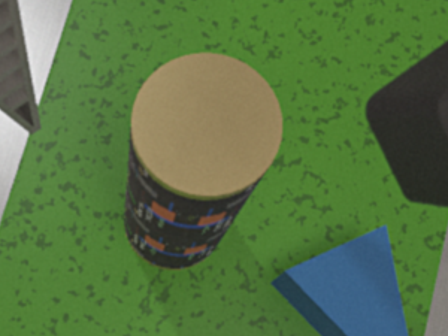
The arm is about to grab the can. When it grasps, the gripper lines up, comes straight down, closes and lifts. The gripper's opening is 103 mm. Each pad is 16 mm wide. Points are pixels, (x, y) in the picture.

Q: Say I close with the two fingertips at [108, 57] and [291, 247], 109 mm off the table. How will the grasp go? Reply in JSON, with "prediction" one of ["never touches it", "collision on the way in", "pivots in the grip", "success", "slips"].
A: {"prediction": "success"}
